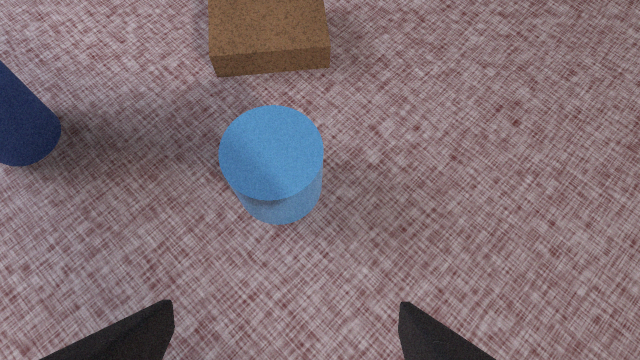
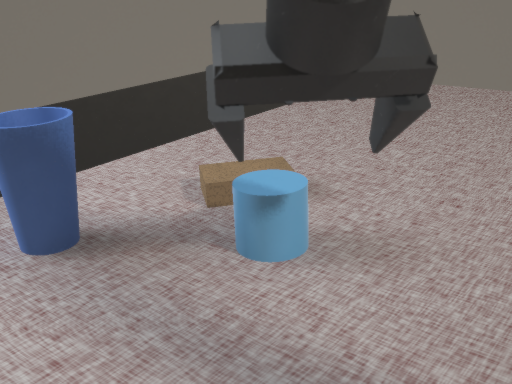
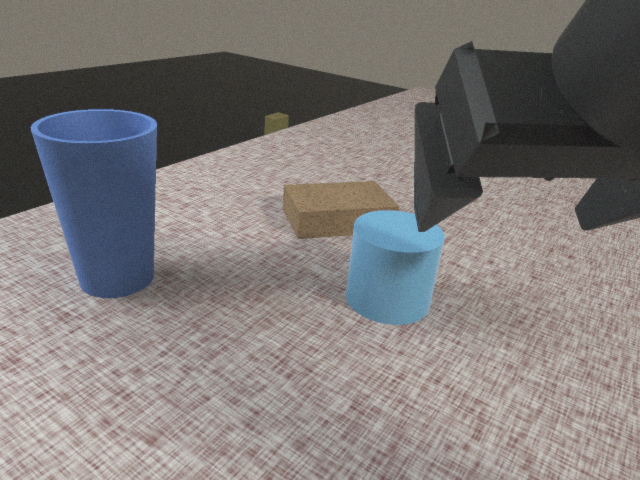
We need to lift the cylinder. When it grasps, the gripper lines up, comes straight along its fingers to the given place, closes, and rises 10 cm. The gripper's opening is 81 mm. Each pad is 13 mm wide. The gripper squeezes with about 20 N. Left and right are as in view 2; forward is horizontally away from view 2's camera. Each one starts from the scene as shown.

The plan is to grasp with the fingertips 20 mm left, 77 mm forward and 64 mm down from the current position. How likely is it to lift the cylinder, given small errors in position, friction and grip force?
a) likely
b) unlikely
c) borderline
a

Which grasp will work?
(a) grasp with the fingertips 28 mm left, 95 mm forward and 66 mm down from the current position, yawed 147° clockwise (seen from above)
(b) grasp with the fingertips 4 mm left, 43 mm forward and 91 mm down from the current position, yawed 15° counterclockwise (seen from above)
(a)

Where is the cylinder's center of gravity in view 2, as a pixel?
(271, 214)

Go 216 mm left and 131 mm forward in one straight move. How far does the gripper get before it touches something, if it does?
About 172 mm

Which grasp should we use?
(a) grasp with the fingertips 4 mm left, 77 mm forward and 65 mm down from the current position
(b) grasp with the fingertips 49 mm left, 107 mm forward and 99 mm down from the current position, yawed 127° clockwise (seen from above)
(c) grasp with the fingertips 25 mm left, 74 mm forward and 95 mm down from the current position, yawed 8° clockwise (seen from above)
(c)
